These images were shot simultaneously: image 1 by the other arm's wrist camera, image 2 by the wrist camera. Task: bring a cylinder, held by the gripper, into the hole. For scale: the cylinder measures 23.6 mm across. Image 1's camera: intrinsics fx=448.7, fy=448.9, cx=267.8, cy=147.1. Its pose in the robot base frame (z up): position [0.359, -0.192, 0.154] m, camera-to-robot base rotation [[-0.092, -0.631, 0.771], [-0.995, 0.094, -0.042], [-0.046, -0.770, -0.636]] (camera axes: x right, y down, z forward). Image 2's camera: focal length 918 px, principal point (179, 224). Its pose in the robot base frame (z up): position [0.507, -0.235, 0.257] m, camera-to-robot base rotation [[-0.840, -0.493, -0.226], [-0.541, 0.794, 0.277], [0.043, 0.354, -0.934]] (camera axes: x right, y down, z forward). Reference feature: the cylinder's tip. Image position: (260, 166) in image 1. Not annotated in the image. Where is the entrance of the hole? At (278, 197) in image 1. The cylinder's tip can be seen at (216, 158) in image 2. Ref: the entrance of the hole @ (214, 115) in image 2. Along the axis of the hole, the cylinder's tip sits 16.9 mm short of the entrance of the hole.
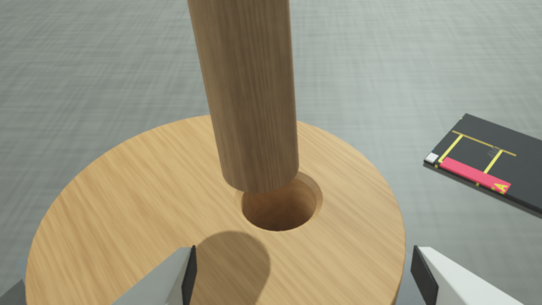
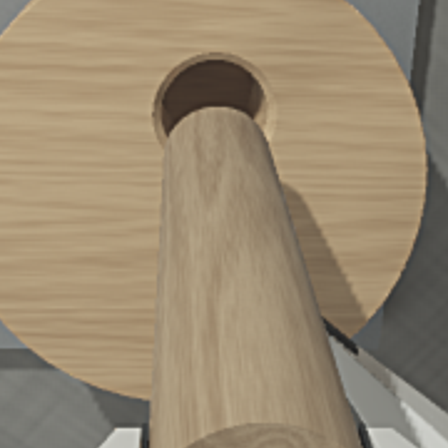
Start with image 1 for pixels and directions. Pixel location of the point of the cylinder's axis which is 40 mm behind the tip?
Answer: (244, 44)

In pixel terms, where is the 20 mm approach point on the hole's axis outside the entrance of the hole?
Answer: (276, 151)

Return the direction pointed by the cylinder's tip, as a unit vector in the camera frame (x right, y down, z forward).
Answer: [0.09, 0.78, 0.62]

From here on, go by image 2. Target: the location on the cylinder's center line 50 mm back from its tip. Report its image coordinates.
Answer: (228, 249)

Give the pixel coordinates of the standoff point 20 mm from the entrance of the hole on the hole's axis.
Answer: (222, 137)

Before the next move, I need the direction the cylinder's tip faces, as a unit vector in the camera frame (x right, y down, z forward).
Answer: [0.00, -0.37, 0.93]

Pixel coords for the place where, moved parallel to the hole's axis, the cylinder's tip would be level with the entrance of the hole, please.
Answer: (211, 138)

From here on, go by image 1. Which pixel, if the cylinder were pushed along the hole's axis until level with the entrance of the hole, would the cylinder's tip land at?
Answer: (263, 204)

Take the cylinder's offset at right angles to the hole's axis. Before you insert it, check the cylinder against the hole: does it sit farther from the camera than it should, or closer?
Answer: Closer

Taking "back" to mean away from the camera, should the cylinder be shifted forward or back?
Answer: back

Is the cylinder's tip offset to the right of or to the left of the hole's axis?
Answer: Left

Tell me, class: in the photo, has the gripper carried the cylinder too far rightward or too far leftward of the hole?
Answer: It has carried it too far leftward.

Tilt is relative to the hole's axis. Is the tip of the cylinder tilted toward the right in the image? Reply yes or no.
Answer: yes

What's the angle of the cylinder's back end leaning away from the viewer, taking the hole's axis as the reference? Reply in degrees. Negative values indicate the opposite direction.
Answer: 1

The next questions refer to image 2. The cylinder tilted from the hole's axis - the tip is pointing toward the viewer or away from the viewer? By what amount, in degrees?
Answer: 0°
